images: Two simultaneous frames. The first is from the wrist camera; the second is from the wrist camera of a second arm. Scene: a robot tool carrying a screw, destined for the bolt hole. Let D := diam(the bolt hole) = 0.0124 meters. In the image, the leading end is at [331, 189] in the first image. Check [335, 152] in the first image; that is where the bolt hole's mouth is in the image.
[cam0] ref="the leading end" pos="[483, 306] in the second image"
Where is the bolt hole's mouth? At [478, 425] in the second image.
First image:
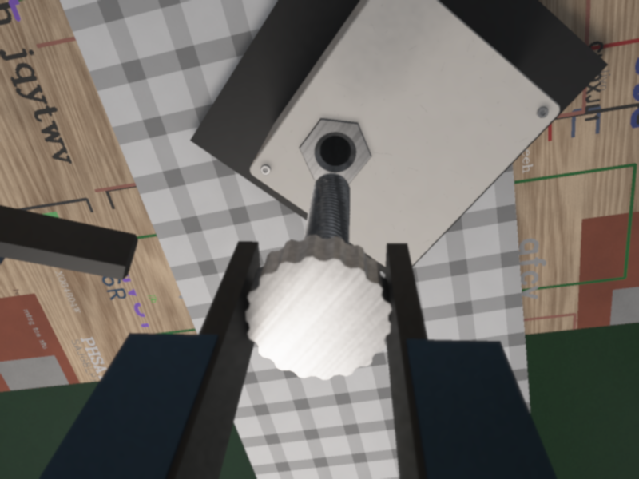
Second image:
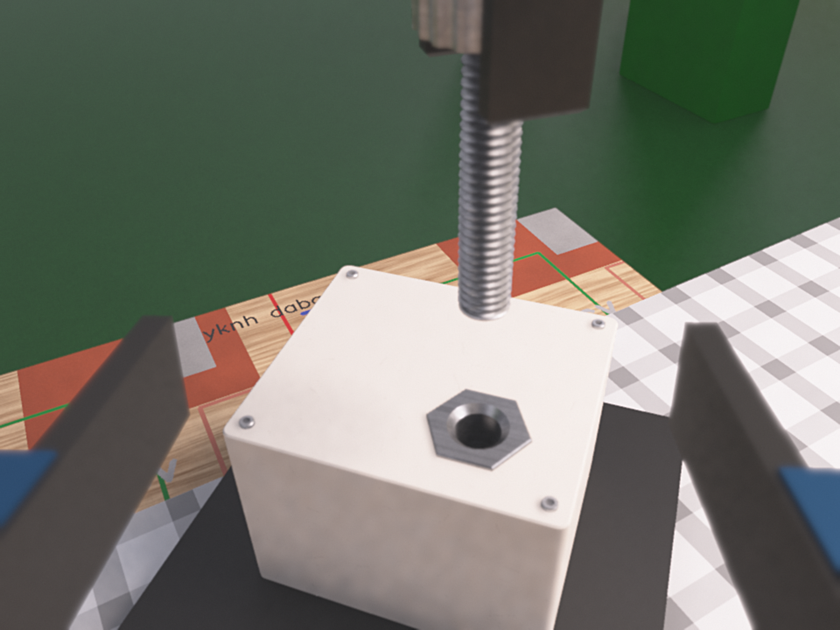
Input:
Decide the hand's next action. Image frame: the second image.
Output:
It's lined up and straight, so guide it straight in.
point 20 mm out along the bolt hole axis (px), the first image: [333, 169]
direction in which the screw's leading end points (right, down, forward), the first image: [0.06, -0.44, 0.89]
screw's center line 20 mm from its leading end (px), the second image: [486, 231]
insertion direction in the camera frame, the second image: [0.02, 0.78, 0.63]
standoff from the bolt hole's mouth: 39 mm
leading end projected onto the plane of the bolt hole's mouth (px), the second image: [478, 425]
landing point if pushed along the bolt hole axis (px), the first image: [335, 152]

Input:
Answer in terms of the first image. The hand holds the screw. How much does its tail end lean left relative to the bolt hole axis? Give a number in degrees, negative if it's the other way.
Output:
0.2
